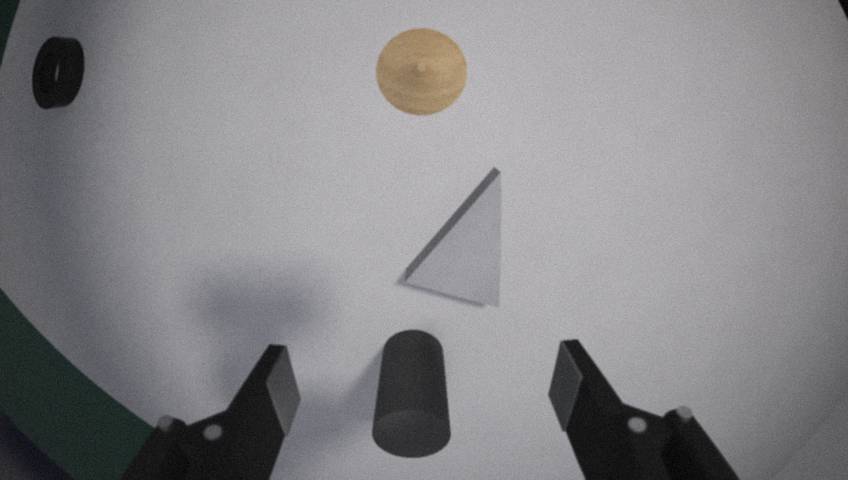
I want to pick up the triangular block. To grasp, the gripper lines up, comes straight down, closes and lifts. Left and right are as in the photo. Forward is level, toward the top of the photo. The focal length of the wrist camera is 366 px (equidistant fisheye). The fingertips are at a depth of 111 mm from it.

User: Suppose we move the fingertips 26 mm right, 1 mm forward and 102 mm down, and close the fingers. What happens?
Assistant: It's held firmly, and lifts cleanly.

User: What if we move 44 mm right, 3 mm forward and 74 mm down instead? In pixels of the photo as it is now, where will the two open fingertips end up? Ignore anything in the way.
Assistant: [424, 272] and [587, 267]

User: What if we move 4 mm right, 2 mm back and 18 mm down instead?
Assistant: [318, 347] and [547, 342]

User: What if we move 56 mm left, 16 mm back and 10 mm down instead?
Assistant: [189, 373] and [389, 390]

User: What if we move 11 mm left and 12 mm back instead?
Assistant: [271, 396] and [515, 398]

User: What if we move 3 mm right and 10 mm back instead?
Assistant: [307, 395] and [556, 389]

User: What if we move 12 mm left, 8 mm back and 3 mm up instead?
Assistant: [265, 394] and [518, 396]

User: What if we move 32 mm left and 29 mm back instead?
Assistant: [235, 419] and [454, 432]
